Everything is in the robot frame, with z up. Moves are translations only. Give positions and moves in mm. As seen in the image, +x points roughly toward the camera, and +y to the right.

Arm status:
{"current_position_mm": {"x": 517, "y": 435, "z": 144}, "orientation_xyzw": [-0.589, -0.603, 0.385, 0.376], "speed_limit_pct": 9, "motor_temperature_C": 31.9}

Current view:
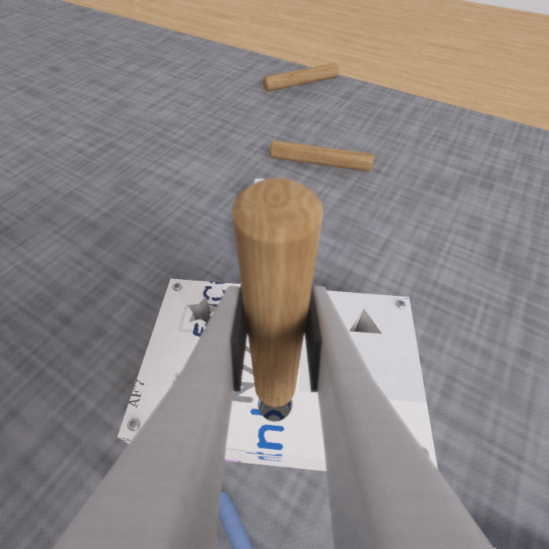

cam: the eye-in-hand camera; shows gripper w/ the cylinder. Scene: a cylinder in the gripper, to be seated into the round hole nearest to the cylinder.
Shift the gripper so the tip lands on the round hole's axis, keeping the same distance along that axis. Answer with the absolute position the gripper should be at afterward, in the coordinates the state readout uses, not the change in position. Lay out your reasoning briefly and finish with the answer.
Now at {"x": 517, "y": 435, "z": 144}
Move by {"x": -3, "y": 0, "z": 0}
x: 517 - 3 = 514
y: 435 + 0 = 435
z: 144 + 0 = 144
So: {"x": 514, "y": 435, "z": 144}
